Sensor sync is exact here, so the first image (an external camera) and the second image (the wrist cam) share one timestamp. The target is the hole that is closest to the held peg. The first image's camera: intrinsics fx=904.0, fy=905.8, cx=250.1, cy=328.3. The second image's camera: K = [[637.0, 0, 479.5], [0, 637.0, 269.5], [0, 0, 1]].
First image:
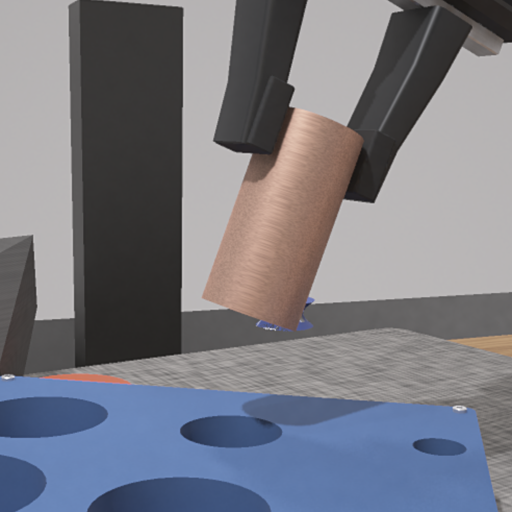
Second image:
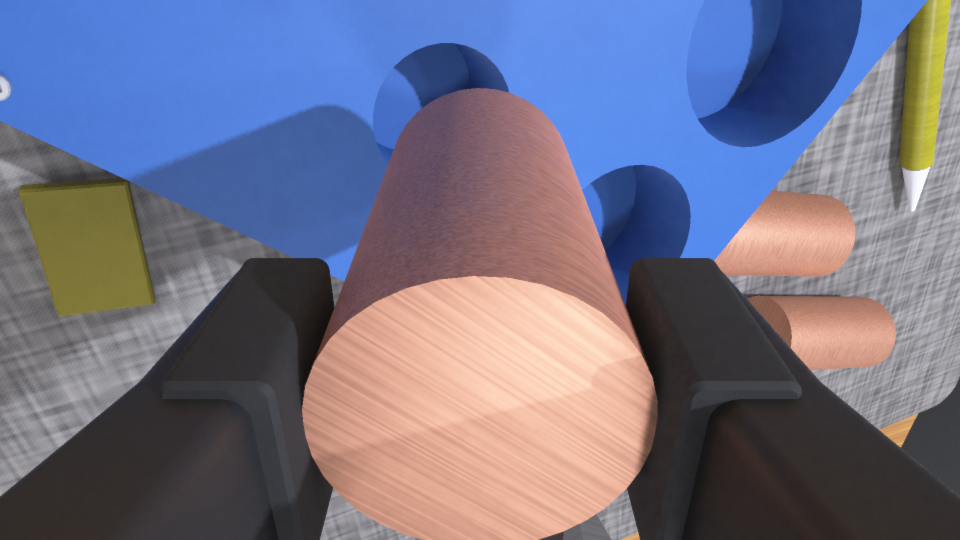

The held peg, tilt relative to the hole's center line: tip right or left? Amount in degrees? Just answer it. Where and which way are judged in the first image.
18 degrees left

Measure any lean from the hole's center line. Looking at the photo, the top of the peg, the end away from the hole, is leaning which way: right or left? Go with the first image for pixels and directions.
right

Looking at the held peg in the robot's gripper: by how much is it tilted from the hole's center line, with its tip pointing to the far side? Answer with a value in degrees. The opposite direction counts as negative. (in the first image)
-10

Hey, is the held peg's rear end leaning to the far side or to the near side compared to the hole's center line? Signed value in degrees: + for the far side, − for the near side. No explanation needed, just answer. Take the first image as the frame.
10

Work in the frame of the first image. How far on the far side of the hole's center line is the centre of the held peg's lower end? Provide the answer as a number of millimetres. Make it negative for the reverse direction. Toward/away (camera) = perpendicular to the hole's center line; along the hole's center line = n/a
2.8

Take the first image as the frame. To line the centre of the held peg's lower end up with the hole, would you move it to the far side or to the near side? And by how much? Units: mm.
2.8 mm to the near side

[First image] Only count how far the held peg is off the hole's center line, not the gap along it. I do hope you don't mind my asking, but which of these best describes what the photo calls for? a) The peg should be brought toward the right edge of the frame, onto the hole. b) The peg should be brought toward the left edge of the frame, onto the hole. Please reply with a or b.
b

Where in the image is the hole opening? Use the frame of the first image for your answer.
[231, 430]

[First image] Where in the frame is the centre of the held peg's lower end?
[248, 314]

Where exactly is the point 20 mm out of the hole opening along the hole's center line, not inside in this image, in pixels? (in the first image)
[232, 369]

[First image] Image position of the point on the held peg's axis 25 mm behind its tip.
[275, 238]

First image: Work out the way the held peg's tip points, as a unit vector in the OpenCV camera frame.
[-0.34, 0.94, 0.03]

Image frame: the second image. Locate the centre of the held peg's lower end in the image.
[480, 179]

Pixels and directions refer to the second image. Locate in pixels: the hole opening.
[444, 118]

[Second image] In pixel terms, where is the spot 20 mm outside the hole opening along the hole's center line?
[475, 145]

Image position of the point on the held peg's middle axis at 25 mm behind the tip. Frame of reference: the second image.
[480, 243]

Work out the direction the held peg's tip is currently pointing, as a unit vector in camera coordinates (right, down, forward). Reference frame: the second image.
[0.00, -0.48, 0.88]

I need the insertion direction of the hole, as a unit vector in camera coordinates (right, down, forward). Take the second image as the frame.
[-0.35, -0.46, 0.82]

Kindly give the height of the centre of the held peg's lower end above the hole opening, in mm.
37.0

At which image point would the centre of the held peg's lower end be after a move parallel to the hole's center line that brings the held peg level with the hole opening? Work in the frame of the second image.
[420, 122]

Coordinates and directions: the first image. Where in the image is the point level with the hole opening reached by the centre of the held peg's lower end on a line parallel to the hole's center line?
[246, 428]
